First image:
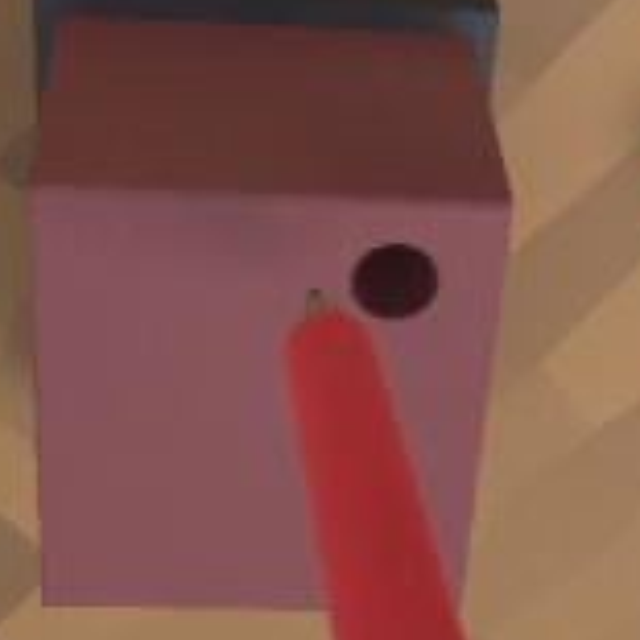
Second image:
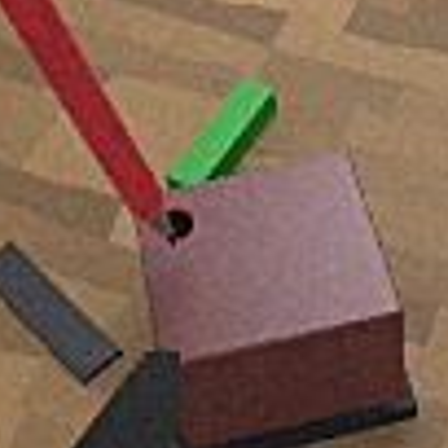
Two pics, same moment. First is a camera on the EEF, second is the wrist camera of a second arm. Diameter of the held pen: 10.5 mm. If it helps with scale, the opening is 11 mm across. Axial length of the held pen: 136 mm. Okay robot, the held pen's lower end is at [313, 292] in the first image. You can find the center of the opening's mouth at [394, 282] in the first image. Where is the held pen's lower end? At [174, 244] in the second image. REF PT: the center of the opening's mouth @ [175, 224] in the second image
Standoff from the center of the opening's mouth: 4.9 mm
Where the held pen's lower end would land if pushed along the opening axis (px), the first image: [312, 271]
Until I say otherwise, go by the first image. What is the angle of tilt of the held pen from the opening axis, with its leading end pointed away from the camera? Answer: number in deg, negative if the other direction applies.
11
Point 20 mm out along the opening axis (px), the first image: [406, 373]
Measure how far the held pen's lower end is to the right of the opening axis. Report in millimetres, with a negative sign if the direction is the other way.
-9.9
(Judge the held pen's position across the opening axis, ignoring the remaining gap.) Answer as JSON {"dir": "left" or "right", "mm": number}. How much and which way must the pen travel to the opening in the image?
{"dir": "right", "mm": 9.9}
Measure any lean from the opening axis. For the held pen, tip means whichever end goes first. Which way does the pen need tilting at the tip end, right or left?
Right
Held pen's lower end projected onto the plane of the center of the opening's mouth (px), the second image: [176, 254]
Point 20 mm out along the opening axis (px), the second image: [164, 181]
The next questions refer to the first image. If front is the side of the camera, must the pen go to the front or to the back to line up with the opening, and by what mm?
To the back, 2.7 mm.
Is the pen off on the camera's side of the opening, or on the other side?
the camera's side
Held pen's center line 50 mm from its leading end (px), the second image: [103, 130]
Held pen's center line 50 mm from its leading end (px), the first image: [356, 468]
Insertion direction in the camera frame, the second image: [0.02, 0.67, 0.75]
